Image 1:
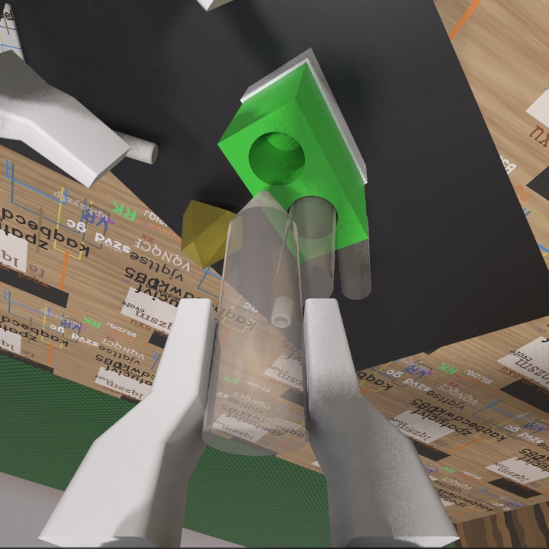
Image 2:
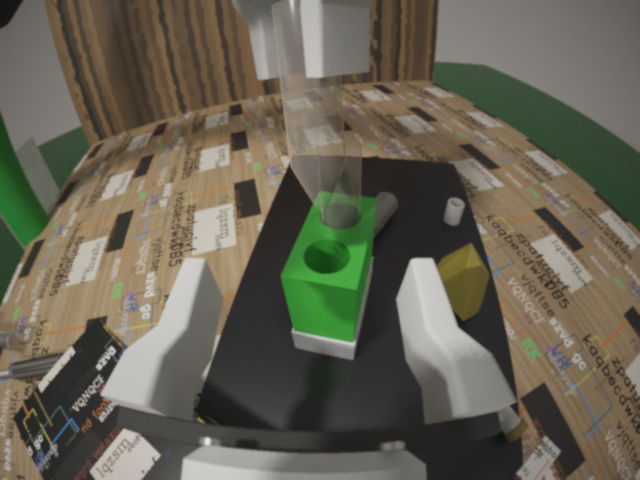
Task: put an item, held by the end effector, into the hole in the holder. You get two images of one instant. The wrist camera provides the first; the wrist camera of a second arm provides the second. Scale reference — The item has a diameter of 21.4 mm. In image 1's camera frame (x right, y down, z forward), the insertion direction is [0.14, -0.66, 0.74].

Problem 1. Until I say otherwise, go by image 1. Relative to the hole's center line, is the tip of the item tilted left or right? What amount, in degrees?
Left, 9°
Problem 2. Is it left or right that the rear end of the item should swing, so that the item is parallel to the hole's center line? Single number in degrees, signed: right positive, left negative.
-9
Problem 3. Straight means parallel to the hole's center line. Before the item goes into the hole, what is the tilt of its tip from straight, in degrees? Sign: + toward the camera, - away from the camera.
+3°
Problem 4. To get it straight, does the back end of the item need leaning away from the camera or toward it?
Toward the camera
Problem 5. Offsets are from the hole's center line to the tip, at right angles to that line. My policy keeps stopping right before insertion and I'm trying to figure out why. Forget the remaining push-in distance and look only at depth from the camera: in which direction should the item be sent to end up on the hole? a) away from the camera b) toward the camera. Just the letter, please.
a
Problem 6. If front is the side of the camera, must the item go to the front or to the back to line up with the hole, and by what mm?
To the back, 1.2 mm.
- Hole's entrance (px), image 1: x=276, y=160
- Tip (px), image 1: x=264, y=197
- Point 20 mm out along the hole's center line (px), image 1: x=269, y=184
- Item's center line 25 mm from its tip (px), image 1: x=262, y=247
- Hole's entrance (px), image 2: x=327, y=255
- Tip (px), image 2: x=322, y=206
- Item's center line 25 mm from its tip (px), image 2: x=316, y=148
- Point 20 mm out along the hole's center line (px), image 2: x=325, y=225
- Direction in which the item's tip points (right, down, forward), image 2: [0.08, 0.82, 0.57]
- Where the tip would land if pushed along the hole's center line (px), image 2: x=325, y=257
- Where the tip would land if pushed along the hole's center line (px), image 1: x=276, y=157
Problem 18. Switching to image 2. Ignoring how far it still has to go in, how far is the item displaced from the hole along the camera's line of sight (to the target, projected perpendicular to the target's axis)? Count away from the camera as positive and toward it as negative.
-0.8 mm
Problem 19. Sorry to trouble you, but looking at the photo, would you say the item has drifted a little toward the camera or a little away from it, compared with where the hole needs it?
toward
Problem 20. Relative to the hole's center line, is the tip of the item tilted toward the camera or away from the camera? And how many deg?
Toward, 10°
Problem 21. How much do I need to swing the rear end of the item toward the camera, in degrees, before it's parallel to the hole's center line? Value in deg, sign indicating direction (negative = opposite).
10
